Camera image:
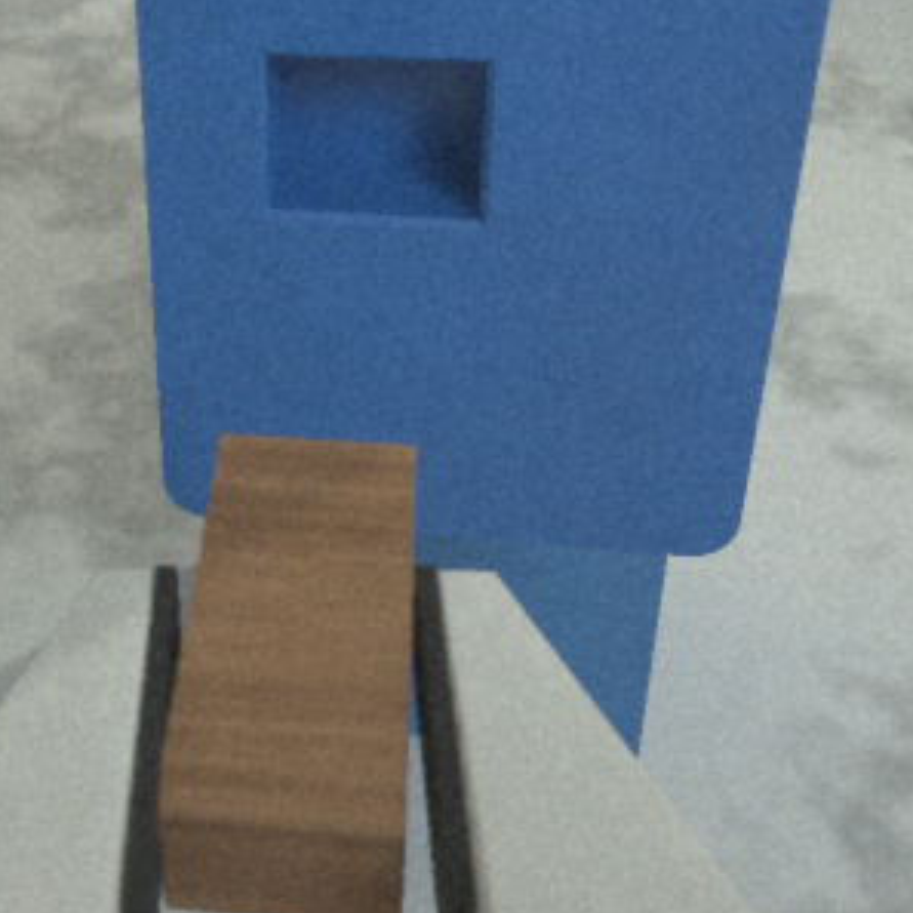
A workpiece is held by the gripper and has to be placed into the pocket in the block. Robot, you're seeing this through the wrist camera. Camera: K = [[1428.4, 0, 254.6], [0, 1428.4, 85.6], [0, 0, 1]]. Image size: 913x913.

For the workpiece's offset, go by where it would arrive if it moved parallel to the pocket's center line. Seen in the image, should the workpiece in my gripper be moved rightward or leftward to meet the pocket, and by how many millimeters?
Rightward, 1.2 mm
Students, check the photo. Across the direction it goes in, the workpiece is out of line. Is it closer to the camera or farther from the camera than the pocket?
Farther
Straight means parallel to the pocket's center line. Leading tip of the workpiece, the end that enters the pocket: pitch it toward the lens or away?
Away
